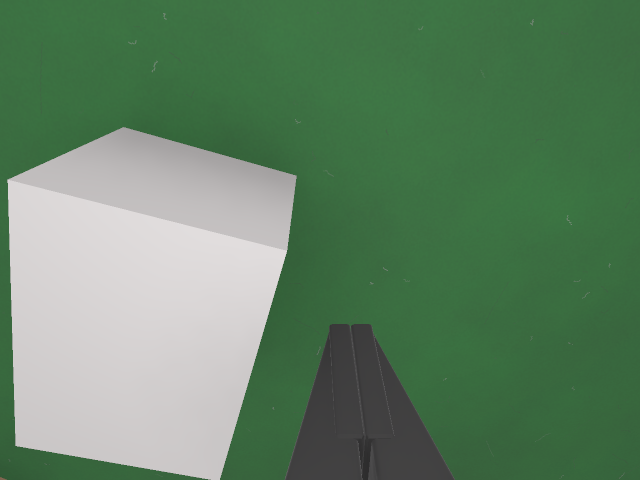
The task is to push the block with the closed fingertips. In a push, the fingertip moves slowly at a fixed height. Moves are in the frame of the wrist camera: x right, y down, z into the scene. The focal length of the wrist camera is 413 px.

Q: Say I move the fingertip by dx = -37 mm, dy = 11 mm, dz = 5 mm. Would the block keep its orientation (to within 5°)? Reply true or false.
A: false

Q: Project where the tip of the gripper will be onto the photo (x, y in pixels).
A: (216, 385)

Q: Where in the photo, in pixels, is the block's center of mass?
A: (169, 297)

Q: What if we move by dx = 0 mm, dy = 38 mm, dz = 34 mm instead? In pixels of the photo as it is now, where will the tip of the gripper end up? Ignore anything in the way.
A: (343, 431)

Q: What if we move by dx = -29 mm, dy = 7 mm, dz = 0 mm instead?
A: (240, 378)
